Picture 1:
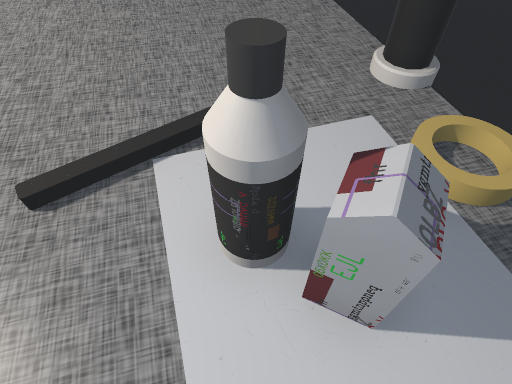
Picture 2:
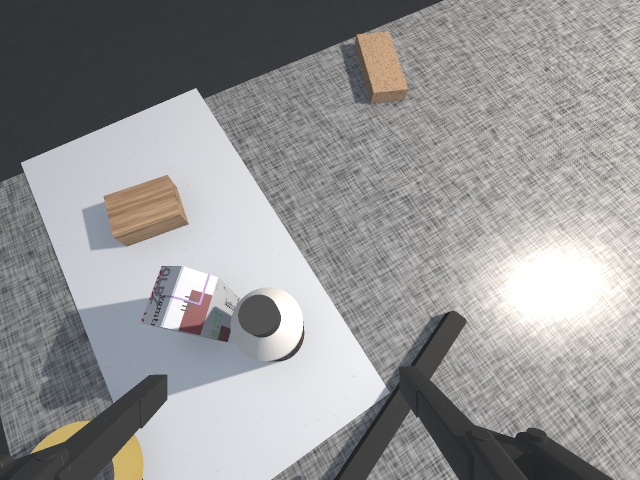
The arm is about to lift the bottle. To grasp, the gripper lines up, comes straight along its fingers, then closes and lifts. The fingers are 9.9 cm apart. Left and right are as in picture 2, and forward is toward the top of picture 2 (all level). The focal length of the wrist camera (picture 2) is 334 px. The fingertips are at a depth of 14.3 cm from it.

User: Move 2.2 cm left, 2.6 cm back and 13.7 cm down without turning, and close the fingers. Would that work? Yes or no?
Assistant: No
